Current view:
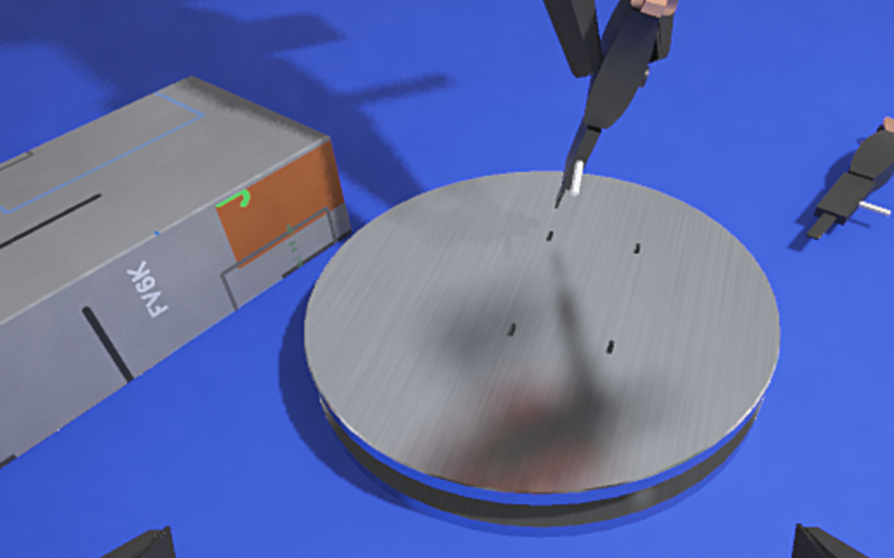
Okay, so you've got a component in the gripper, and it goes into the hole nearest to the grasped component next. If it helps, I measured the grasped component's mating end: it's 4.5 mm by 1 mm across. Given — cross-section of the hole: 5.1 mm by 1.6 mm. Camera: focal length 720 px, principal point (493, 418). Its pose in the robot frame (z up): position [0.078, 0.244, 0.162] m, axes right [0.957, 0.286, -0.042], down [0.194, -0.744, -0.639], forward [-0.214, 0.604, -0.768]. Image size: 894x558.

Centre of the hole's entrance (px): (550, 236)
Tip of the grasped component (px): (556, 203)
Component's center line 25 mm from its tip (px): (580, 149)
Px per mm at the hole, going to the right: 3.3
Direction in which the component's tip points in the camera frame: [-0.17, 0.29, 0.94]
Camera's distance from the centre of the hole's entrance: 22.3 cm
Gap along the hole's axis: 8.9 mm
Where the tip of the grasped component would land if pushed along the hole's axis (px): (555, 229)
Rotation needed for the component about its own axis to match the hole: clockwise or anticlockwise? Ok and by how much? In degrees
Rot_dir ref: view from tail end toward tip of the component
Hard to tell from this view: somewhere between 29° clockwise and 16° anticlockwise. A closer look or another angle would help.
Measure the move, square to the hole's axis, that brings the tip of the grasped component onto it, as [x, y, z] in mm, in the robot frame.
[-0.8, -3.8, 0.0]
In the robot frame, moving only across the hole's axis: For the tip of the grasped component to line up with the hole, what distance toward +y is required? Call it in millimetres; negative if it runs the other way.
-3.8
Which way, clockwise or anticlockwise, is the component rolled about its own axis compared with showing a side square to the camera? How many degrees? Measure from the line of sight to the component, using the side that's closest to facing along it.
Hard to tell from this view: somewhere between 0° and 45° anticlockwise. I'd look again from closer, or from another side.
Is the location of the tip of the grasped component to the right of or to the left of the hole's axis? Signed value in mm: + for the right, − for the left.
1.6
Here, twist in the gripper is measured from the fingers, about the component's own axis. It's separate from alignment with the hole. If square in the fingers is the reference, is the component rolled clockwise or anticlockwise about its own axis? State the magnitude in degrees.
Unclear from this view: probably between 48° clockwise and 4° clockwise. I'd look again from closer, or from another side.
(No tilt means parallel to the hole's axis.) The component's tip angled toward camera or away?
away
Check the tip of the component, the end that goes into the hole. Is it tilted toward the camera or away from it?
Away from it
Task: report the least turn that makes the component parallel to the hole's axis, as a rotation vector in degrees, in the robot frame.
[-18, -18, 0]
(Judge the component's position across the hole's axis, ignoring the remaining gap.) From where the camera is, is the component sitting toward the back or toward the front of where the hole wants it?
back
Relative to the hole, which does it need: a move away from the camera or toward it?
toward
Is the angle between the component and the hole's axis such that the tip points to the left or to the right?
Left
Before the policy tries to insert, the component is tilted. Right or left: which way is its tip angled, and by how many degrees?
Left, 14 degrees
